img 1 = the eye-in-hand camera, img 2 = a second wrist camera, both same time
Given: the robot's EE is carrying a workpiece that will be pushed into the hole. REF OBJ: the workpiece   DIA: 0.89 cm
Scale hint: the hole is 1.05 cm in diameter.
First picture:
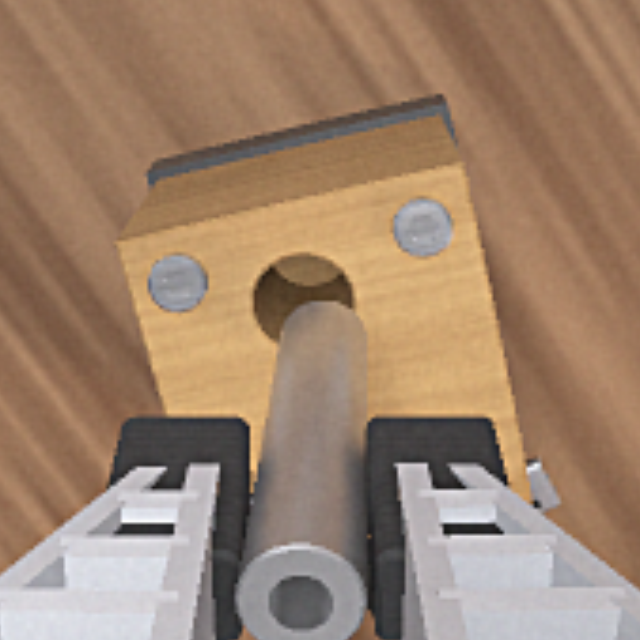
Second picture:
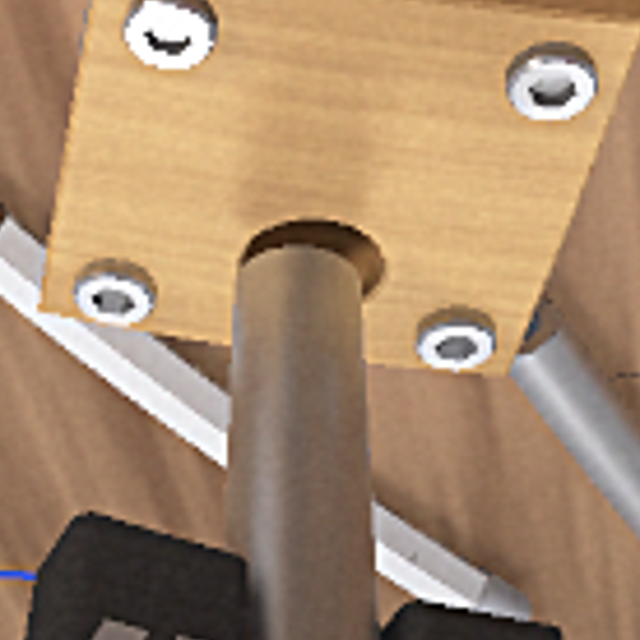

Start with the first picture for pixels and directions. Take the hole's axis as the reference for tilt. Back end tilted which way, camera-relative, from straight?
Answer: Away from the camera.
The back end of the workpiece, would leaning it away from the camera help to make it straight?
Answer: No
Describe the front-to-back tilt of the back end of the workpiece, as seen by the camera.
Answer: Leaning away from the camera
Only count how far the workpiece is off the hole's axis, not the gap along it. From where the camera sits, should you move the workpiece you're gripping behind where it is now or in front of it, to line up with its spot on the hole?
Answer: In front
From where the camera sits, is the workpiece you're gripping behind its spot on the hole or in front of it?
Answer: Behind
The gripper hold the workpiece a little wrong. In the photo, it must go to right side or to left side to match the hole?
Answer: Left side
